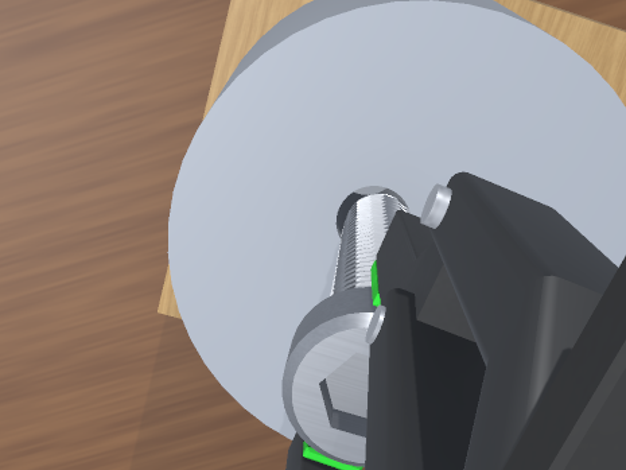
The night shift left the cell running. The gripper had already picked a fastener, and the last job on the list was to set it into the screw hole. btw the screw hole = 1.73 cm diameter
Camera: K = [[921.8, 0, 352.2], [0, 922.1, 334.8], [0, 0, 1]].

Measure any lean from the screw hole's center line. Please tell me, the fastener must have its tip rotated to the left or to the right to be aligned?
To the left.

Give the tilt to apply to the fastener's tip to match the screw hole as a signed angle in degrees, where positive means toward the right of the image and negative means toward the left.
-3°

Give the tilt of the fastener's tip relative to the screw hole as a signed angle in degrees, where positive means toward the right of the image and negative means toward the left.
+3°

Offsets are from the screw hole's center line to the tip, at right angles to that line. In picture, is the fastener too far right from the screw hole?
Yes

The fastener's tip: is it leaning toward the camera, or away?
away

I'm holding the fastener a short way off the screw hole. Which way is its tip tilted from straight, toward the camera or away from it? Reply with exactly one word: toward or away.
away
